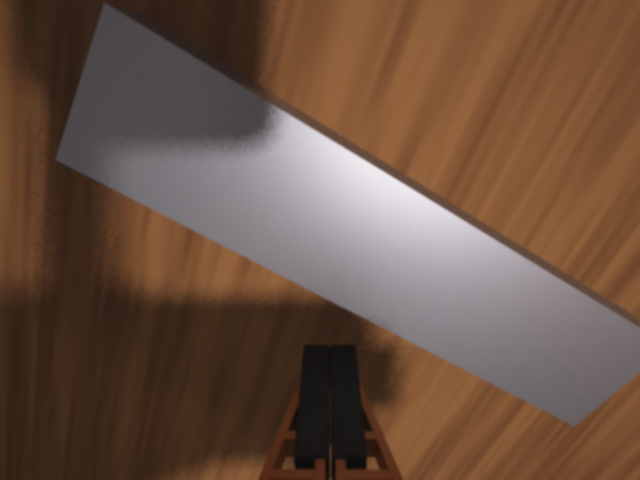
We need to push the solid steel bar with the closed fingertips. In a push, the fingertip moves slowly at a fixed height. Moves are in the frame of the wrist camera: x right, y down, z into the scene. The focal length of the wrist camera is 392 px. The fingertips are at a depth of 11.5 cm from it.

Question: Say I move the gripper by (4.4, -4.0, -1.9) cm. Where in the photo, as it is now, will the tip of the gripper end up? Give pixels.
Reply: (513, 212)

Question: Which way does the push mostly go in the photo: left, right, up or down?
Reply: right

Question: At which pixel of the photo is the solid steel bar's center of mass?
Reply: (387, 247)

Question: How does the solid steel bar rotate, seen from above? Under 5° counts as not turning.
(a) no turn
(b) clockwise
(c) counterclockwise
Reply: c

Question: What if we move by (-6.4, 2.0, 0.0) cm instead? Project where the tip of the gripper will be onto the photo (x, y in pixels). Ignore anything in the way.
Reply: (111, 422)

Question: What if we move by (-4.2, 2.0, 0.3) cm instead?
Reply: (188, 417)

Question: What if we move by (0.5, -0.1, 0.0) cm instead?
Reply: (348, 351)
